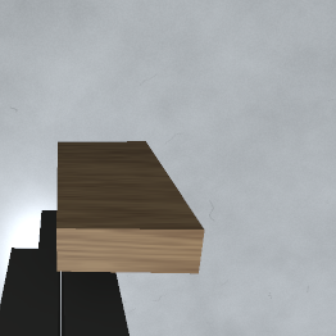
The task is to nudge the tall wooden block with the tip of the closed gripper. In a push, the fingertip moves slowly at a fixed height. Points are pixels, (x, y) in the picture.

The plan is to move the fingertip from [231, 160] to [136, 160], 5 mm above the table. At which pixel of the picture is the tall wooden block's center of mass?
[111, 191]

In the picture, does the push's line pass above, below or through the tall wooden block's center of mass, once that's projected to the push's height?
Through it

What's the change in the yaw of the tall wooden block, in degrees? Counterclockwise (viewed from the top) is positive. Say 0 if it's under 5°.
0
